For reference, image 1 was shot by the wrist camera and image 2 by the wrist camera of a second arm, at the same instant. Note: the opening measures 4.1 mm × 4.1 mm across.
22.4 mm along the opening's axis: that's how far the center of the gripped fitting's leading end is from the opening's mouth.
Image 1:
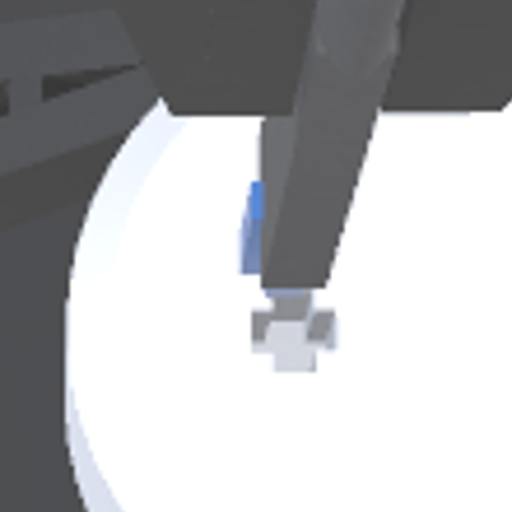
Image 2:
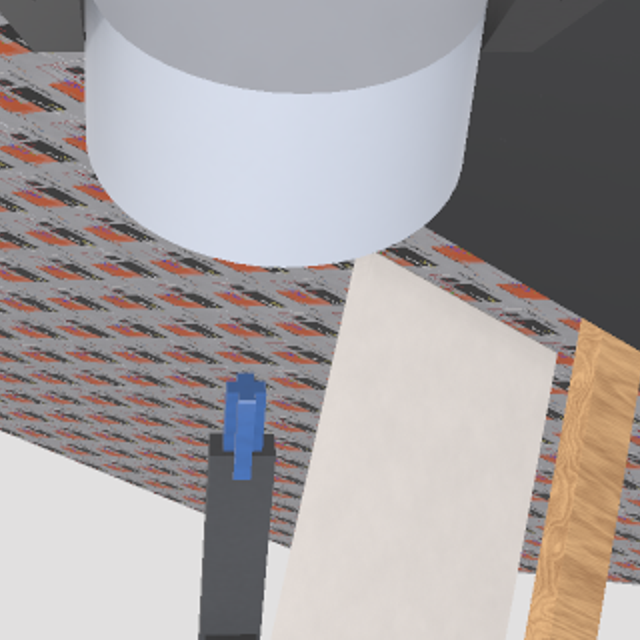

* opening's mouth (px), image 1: (294, 330)
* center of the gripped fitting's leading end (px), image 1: (281, 256)
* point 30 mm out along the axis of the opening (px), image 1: (333, 189)
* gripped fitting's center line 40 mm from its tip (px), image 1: (341, 14)
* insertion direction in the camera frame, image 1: [0.02, 0.22, 0.98]
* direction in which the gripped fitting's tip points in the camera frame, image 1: [0.02, 0.22, 0.98]
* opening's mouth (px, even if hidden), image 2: (271, 195)
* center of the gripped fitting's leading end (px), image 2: (246, 386)
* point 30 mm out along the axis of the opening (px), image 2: (254, 426)
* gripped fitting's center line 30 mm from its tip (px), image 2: (232, 586)
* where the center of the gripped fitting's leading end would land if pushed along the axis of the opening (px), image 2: (258, 209)
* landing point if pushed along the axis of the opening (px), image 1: (257, 354)
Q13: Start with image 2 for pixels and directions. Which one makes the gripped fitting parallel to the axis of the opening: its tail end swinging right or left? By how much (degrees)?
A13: 0.0 degrees
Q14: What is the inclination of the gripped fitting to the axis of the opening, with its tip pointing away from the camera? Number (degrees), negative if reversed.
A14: 0.0
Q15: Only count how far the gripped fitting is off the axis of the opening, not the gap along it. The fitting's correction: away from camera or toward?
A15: Away from the camera.
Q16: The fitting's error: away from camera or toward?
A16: Toward the camera.
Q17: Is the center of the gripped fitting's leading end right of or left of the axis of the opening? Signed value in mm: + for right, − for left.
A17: -1.0
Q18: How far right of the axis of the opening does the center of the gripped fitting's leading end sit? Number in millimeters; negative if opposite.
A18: -1.0
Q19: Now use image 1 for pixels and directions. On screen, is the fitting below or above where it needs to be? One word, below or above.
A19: below
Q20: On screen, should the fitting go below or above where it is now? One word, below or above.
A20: above
